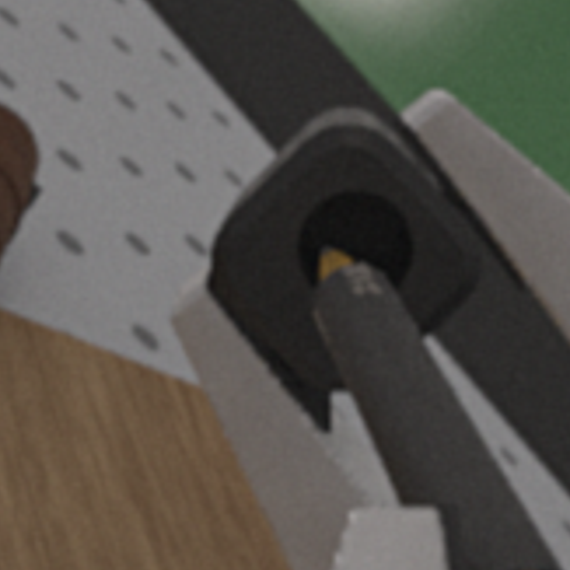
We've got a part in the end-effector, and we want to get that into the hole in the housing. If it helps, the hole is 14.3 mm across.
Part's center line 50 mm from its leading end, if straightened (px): [321, 335]
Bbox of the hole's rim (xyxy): [297, 190, 413, 305]
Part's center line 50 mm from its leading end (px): [421, 431]
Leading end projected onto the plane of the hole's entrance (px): [326, 250]
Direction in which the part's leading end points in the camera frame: [-0.16, -0.42, 0.89]
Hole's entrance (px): [355, 248]

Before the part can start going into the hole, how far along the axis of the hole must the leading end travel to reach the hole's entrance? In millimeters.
Hard to tell when looking along the axis: probably 0 to 5 mm. A look from the side would help.

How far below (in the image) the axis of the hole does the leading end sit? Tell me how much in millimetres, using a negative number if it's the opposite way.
0

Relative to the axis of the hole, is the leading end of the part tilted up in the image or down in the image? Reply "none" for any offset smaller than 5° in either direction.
Up

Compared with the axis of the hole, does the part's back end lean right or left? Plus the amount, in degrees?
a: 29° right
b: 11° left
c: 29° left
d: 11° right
d

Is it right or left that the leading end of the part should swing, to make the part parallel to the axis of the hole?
Right
